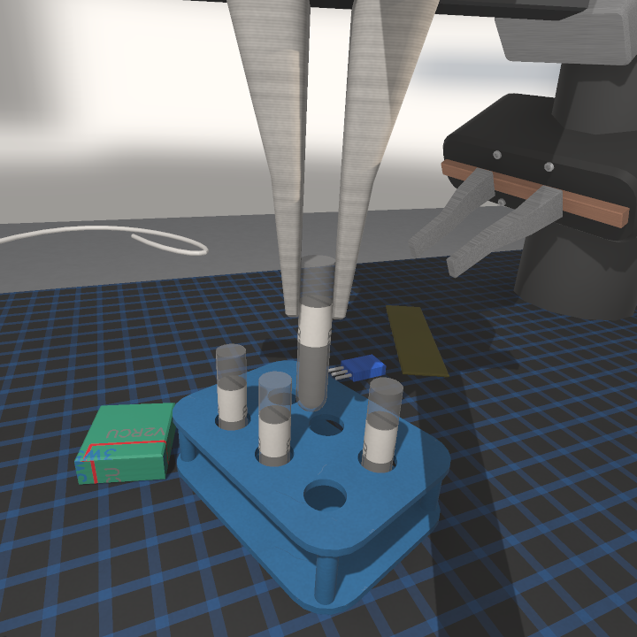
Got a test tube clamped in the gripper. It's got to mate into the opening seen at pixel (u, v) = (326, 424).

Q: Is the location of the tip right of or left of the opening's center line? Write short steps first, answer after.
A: Tip at (310, 408), opening at (326, 424)
Gap along the axis ≈ 11.2 mm
Pushed straight in, it lands at (309, 442)
Its miss has a component of 16.4 px left
Scale that way ≈ 3.44 px/mm
Offset = 16.4 / 3.44 = 4.8 mm
So: Left

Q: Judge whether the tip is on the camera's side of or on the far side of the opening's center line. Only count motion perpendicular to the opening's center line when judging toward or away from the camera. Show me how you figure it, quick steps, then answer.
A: Tip at (310, 408), opening at (326, 424)
Gap along the axis ≈ 11.2 mm
Pushed straight in, it lands at (309, 442)
Its miss has a component of 18.4 px towards the camera
Scale that way ≈ 2.16 px/mm
Offset = 18.4 / 2.16 = 8.5 mm
So: Camera's side

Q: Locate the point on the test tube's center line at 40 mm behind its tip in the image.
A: (317, 268)

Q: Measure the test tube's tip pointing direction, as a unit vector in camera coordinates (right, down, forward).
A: [-0.05, 0.91, 0.40]

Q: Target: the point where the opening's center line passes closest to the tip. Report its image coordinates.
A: (328, 392)
